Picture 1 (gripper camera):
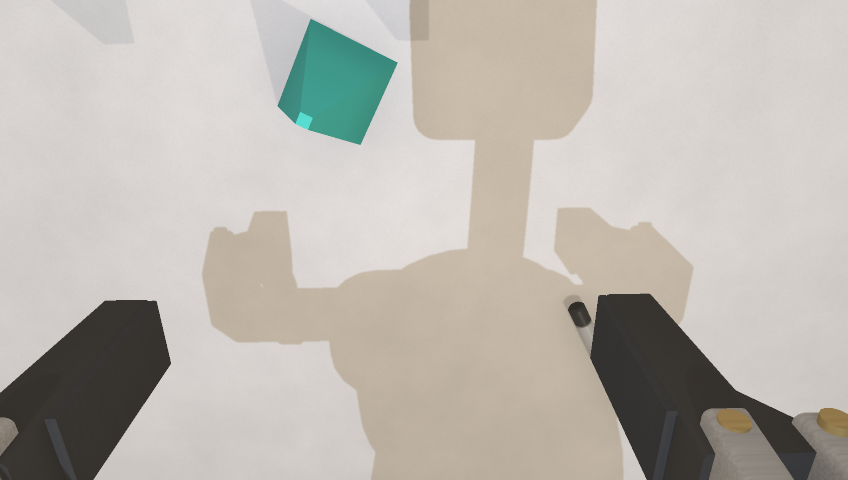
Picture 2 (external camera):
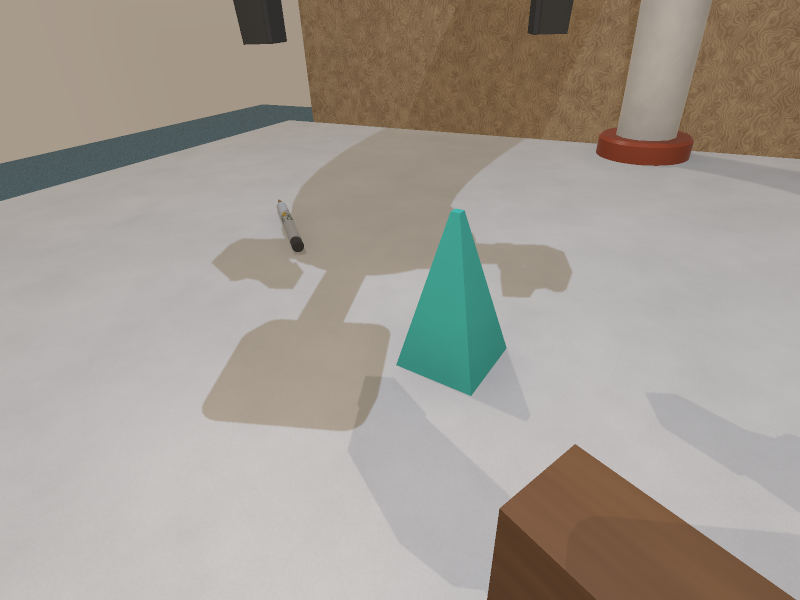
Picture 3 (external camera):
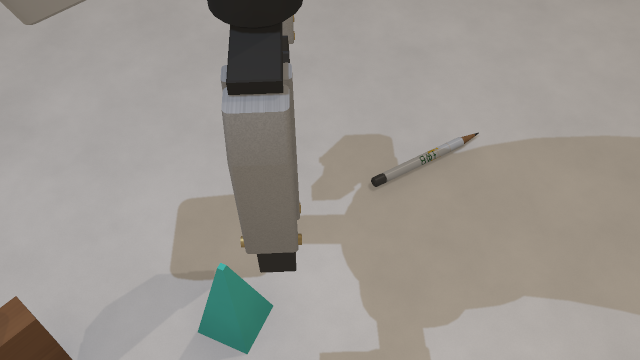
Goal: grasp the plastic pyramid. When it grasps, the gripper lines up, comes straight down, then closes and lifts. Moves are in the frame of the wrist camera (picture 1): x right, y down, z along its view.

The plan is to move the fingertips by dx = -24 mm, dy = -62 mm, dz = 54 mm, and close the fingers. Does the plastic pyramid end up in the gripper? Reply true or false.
true

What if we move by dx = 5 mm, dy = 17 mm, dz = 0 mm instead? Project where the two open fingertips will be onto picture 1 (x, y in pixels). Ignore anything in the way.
[187, 409] and [616, 403]

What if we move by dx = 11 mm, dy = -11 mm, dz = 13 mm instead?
[232, 277] and [622, 272]

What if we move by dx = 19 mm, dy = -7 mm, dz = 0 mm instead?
[250, 302] and [679, 297]

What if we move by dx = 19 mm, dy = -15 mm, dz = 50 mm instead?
[298, 258] and [605, 254]
